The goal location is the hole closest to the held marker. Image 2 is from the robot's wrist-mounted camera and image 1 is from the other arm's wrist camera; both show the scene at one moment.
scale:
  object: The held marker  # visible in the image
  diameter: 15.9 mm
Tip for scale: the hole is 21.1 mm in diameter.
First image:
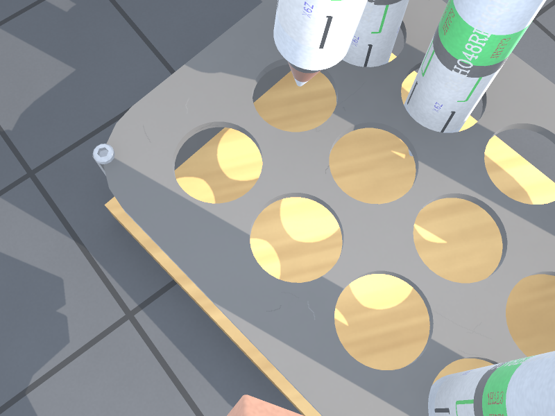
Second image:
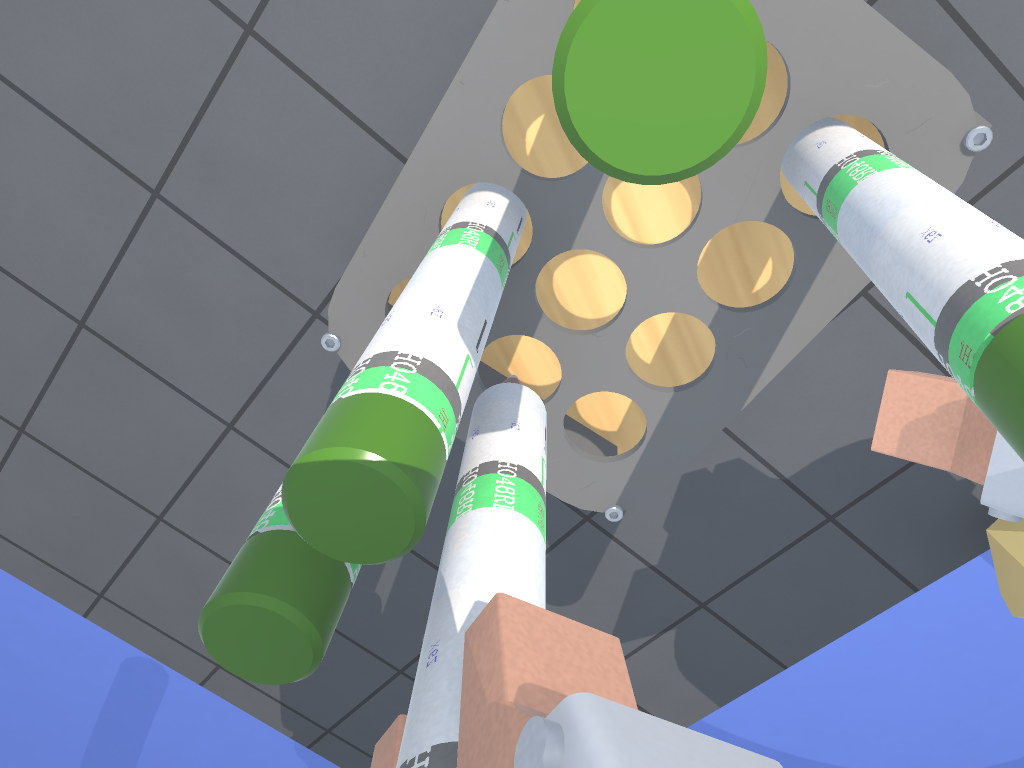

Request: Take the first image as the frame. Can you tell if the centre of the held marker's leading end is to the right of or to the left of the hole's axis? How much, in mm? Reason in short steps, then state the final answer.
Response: Leading end at [299, 83], hole at [295, 93]
Gap along the axis ≈ 3.7 mm
Pushed straight in, it lands at [299, 91]
Its miss has a component of 4.0 px to the right
Scale that way ≈ 4.07 px/mm
Offset = 4.0 / 4.07 = 1.0 mm
So: 1.0 mm right
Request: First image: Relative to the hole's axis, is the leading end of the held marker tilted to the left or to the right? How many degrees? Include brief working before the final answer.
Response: Leading end at [299, 83]
20 mm back along its center line: [311, 37]
If it were straight, that would be at [304, 30]
The difference has a component of 7.8 px to the right
At about 4.85 px/mm, that's 7.8 / 4.85 = 1.6 mm
Its rear end leans asin(1.6 / 20) = 5° that way, so its leading end points to the left
So: 5° left
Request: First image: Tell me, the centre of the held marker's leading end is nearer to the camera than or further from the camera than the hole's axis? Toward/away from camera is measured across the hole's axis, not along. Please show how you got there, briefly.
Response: The first image: leading end at [299, 83], hole at [295, 93]
The second image: leading end at [513, 377], hole at [518, 373]
Let g be the gap along the axis, d the offset away from the first image's camera, and s the offset to the right in the first image
s ≈ 1.0 mm
In the first image it looks 2.5 mm out along the axis: 0.52 g + 0.85 d - 0.01 s = 2.5
In the second image it looks -1.0 mm across the axis (right is positive): -0.95 d - 0.31 s = -1.0
Solving: g = 3.6 mm, d = 0.7 mm
So: Further
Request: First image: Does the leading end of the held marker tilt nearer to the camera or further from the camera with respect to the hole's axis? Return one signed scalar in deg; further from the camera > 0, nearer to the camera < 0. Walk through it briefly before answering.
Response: Leading end at [299, 83]
20 mm back along its center line: [311, 37]
If it were straight, that would be at [304, 30]
The difference has a component of 6.3 px nearer to the camera
At about 4.04 px/mm, that's 6.3 / 4.04 = 1.6 mm
Its rear end leans asin(1.6 / 20) = 5° that way, so its leading end points further from the camera
So: 5
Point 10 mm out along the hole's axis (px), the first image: [296, 70]
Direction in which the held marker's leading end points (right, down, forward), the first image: [-0.08, 0.26, 0.96]
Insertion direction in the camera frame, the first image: [-0.01, 0.34, 0.94]
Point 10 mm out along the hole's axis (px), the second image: [514, 394]
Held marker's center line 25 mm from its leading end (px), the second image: [508, 425]
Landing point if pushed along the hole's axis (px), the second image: [515, 370]
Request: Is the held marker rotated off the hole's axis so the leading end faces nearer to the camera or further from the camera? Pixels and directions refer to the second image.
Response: Further
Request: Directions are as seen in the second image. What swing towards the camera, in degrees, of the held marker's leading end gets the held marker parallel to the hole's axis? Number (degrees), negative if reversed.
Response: 6
